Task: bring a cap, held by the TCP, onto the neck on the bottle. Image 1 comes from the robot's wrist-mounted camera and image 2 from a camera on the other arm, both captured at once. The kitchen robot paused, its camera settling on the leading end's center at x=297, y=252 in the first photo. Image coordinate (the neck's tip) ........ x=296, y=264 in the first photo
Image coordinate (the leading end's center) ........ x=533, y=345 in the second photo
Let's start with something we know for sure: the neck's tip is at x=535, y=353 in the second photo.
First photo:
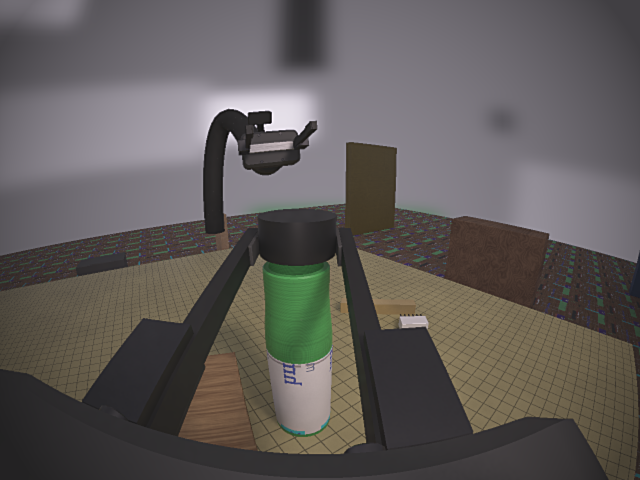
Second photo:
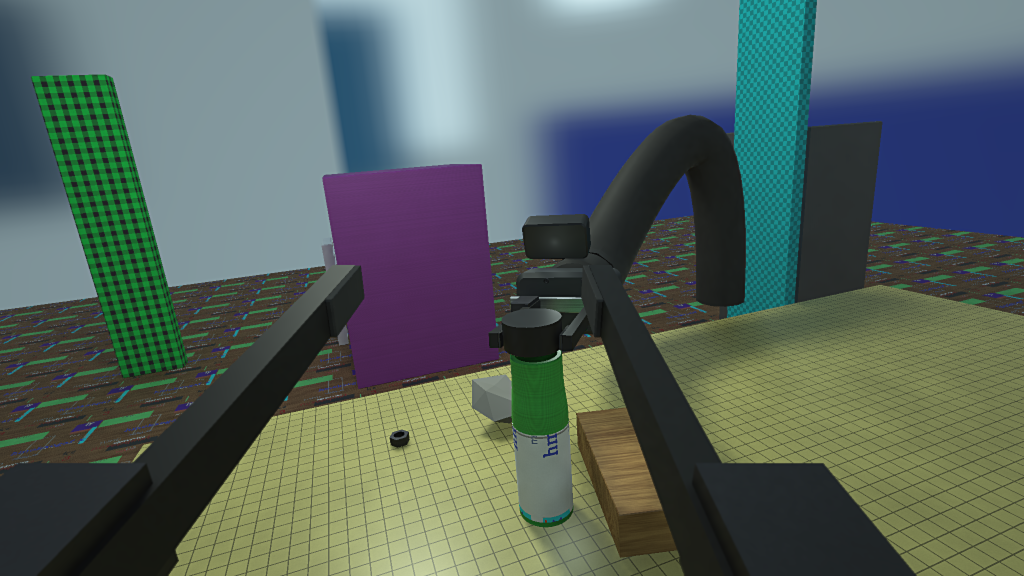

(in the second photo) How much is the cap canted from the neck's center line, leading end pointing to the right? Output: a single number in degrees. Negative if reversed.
0
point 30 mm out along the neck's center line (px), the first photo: x=294, y=208
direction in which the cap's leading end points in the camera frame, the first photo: [-0.01, 0.96, 0.27]
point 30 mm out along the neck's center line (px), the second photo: x=533, y=311
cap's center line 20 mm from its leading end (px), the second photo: x=531, y=317
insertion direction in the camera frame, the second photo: [0.08, 0.96, 0.26]
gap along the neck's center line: 6.2 mm
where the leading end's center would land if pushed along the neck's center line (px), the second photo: x=534, y=354
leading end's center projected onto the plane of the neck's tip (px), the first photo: x=297, y=263
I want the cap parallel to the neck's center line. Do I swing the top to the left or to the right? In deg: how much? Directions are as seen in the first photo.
left, 1 degree
